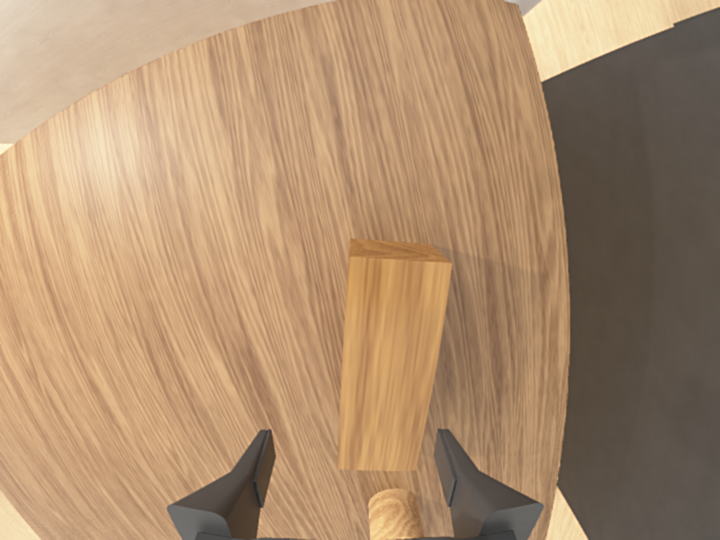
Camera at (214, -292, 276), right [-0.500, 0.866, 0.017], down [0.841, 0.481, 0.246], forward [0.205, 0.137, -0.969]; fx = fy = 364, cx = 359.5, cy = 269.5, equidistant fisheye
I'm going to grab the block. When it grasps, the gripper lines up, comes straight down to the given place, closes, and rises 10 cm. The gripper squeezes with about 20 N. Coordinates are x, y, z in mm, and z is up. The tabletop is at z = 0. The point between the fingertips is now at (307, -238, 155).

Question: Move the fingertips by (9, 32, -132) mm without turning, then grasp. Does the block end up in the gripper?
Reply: Yes
